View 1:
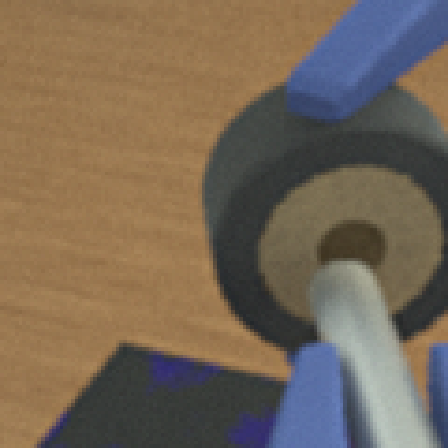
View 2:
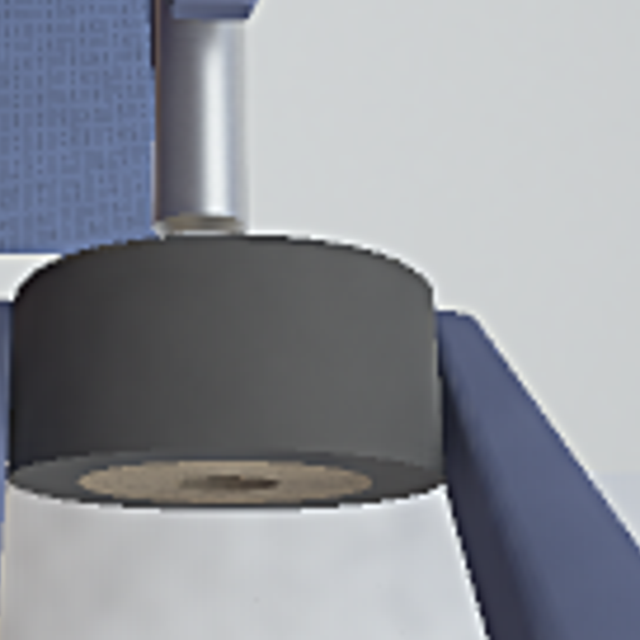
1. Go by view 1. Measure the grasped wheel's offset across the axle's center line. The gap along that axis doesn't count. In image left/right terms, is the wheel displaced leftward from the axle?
No
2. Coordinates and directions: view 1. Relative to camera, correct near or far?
Far
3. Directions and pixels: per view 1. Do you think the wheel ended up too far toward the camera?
Yes
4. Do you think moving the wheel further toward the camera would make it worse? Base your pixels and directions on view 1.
Yes
